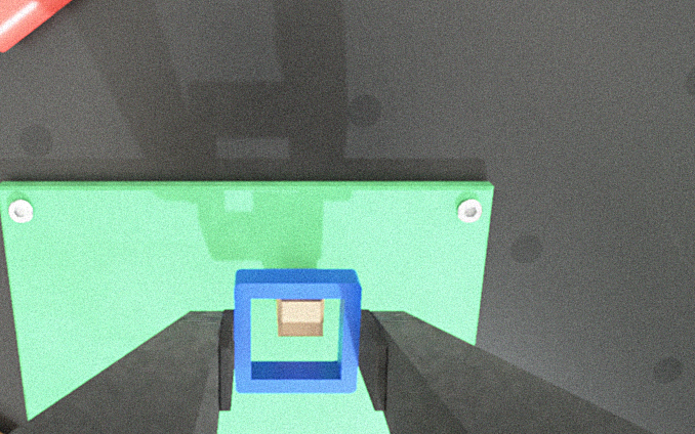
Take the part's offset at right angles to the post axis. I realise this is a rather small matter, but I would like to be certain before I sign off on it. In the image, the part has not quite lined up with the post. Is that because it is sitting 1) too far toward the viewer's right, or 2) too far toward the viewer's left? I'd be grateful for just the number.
2
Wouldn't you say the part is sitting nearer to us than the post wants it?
No
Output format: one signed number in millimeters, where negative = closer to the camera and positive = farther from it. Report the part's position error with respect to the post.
0.6
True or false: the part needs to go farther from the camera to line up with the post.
False
